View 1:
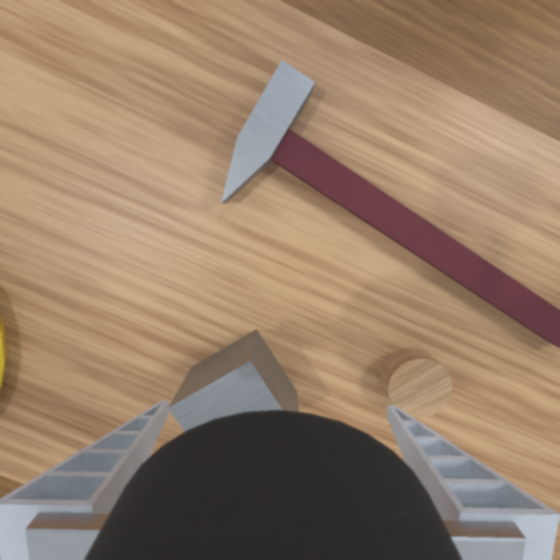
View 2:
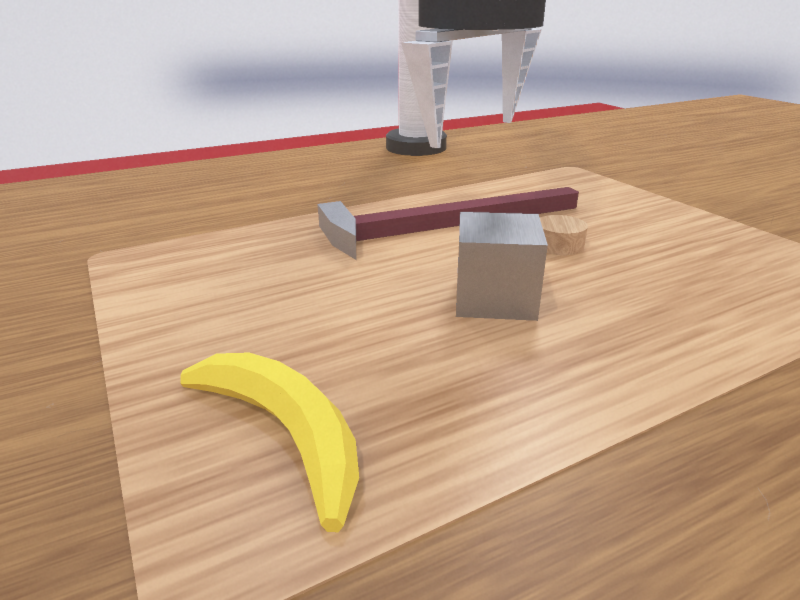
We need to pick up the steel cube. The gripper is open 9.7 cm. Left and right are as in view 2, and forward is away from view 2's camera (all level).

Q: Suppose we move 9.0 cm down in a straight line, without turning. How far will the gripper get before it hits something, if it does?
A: All the way
